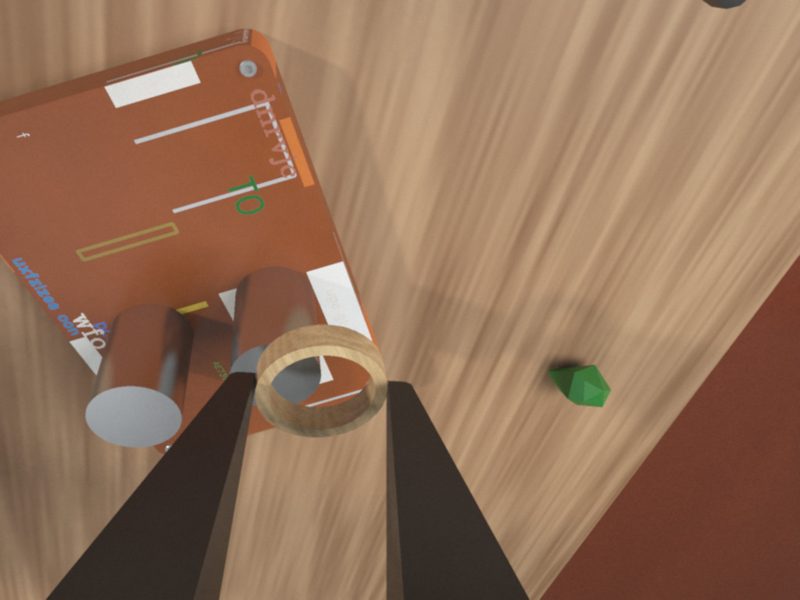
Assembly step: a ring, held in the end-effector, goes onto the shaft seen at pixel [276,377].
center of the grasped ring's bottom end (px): [320, 371]
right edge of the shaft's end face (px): [321, 374]
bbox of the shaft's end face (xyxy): [229, 343, 321, 408]
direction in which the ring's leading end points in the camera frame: [-0.14, -0.62, 0.77]
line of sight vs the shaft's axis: 45 degrees
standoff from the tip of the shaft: 8 mm
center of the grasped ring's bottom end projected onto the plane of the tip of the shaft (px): [319, 352]
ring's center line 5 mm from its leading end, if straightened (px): [322, 385]
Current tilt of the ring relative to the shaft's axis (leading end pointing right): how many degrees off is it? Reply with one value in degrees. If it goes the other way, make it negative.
1
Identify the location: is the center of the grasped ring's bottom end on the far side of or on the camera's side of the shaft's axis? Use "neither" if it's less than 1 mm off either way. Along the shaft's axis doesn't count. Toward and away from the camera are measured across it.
camera's side
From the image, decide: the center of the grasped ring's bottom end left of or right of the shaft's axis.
right
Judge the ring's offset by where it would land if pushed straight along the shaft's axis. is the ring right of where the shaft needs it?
yes
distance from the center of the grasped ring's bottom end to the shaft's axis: 14 mm
